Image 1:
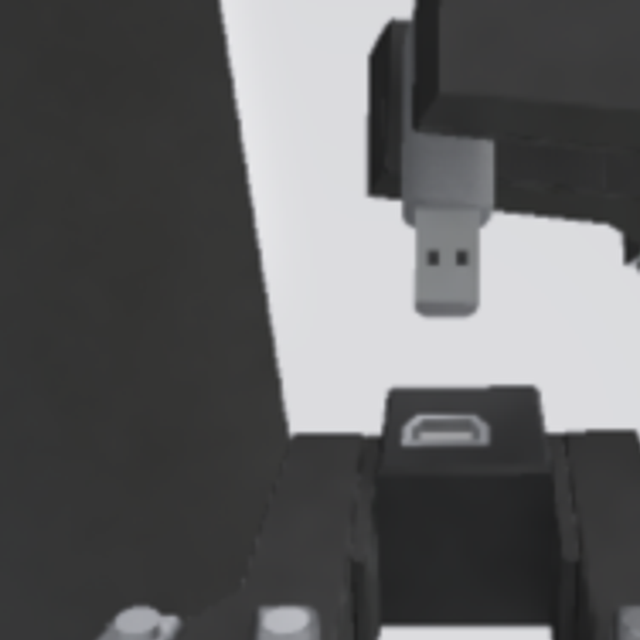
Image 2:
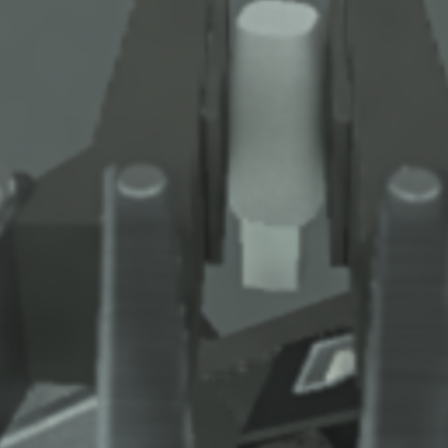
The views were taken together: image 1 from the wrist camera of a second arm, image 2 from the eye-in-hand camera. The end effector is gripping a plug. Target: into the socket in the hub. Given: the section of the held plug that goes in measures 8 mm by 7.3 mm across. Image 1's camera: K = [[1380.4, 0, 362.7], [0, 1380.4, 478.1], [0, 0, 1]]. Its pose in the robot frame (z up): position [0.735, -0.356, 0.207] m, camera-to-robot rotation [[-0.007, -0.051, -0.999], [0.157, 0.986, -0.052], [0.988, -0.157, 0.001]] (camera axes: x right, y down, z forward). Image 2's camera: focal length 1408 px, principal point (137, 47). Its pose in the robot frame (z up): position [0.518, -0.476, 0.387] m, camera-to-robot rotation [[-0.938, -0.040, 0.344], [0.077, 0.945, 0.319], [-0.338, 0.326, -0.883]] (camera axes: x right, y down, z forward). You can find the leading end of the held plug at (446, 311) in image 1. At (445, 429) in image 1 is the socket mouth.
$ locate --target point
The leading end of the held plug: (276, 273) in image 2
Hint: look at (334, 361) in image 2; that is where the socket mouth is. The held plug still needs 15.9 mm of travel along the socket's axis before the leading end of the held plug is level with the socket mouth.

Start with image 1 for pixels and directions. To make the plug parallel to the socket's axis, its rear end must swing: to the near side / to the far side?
near side
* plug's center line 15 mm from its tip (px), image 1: (447, 194)
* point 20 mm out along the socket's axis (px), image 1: (443, 278)
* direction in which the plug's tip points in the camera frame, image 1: [-0.02, 0.99, -0.14]
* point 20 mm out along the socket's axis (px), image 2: (262, 248)
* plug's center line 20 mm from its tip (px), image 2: (276, 152)
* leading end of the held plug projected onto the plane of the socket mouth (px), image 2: (333, 362)
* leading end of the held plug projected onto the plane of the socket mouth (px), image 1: (447, 430)

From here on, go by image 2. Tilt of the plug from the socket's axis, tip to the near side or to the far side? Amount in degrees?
20° to the far side

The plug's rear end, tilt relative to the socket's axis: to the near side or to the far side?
near side

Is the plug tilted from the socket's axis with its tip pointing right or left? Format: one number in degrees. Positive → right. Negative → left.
-25

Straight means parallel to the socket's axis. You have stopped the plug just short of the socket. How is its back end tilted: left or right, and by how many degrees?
Right, 25°
